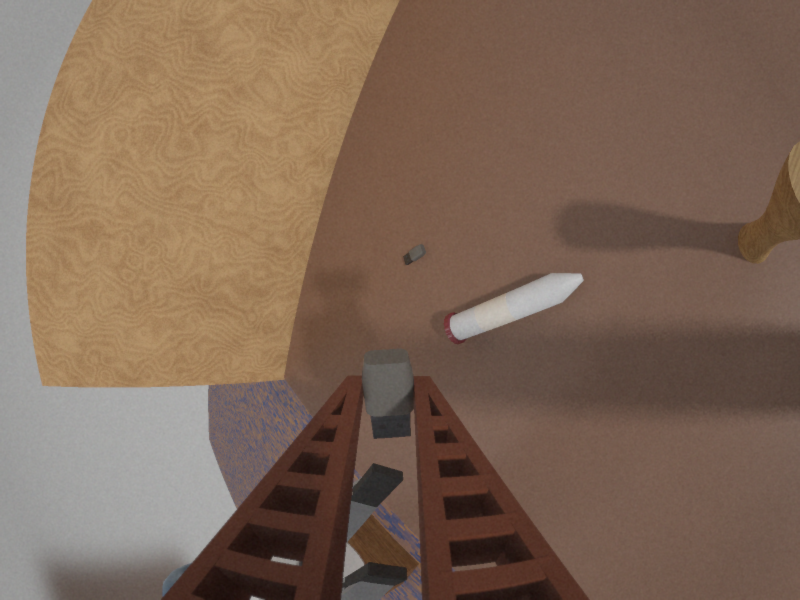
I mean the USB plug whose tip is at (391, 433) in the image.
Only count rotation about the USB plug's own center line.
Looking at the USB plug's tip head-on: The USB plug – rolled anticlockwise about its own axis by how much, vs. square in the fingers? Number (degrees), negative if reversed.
-4.4

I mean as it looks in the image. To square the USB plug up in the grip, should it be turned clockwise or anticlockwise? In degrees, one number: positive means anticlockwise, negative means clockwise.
-4.4
